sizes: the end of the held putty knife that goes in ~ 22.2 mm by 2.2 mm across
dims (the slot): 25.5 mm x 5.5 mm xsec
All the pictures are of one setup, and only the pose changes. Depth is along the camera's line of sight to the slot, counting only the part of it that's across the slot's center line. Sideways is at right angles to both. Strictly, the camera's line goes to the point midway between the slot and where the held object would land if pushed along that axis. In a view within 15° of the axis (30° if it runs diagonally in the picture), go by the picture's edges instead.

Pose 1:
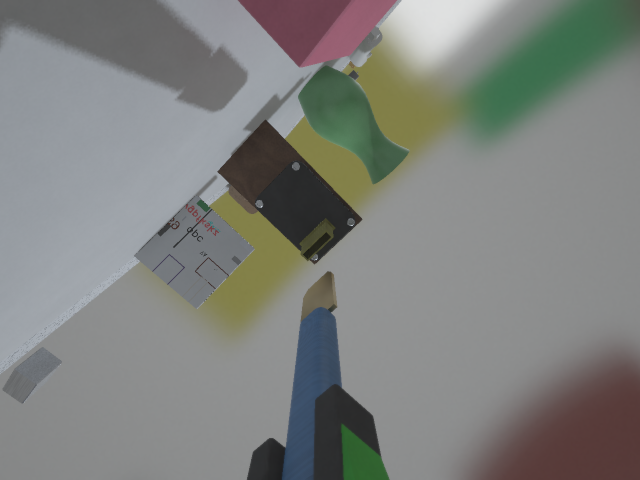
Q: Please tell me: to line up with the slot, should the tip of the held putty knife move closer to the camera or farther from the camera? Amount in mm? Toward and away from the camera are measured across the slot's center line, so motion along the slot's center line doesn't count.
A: Closer, 2.9 mm
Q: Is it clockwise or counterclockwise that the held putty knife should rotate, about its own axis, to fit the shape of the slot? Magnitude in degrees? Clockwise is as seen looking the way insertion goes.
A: 0 deg
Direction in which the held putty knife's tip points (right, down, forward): [0.00, -0.26, 0.97]

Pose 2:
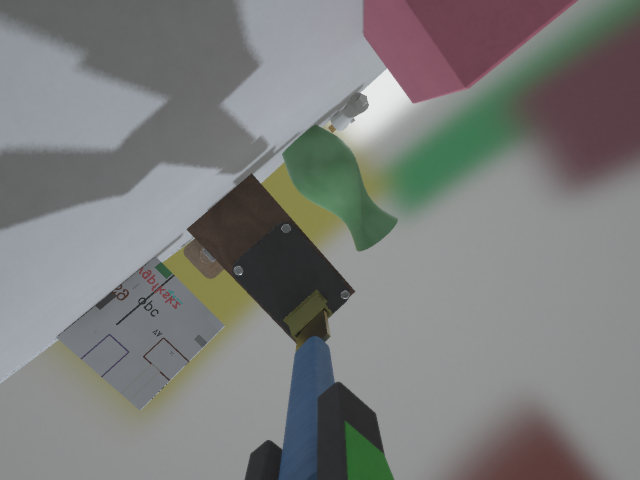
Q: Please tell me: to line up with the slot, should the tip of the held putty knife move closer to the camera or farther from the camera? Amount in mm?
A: Farther, 5.9 mm
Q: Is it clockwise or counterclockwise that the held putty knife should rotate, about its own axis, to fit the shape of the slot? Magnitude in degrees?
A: Clockwise, 5 deg
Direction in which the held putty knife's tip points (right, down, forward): [-0.03, -0.04, 1.00]

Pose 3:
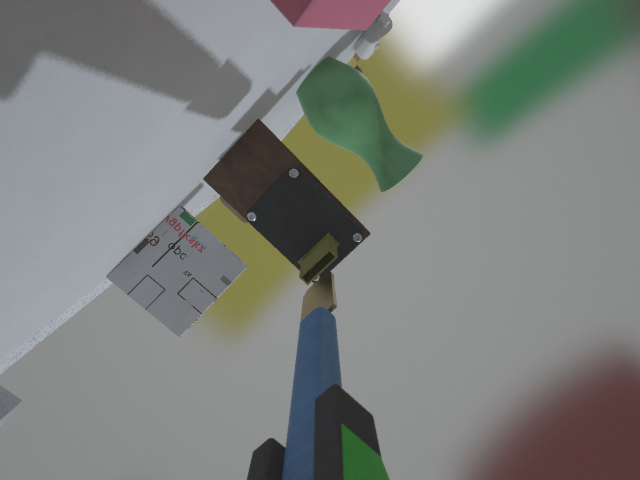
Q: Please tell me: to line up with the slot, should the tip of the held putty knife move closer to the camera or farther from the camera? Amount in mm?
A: 0.0 mm
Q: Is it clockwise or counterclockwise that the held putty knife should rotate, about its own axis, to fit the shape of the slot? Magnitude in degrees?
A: 0 deg
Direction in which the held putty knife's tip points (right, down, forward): [0.00, -0.26, 0.97]

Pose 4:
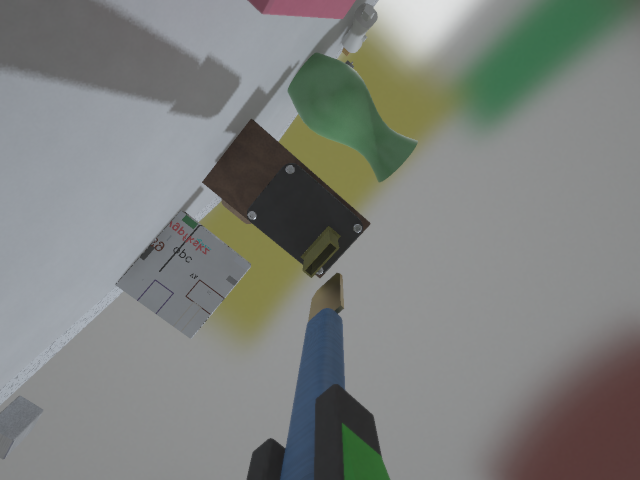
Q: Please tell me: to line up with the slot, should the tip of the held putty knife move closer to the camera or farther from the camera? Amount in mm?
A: Closer, 4.8 mm
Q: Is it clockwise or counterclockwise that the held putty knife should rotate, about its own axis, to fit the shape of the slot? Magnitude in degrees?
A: Counterclockwise, 4 deg
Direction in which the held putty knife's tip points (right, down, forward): [0.05, -0.25, 0.97]

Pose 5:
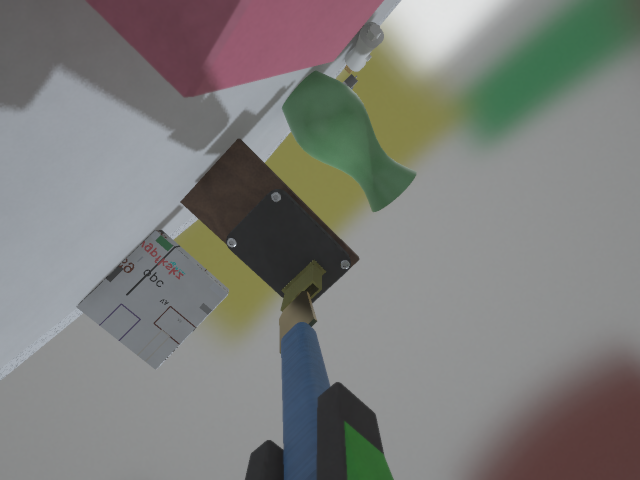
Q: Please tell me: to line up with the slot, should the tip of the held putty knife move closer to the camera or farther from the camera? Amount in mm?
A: Farther, 0.6 mm
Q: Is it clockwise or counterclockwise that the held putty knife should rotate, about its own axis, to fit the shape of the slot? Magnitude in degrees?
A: 0 deg
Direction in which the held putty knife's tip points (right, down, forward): [-0.12, -0.15, 0.98]
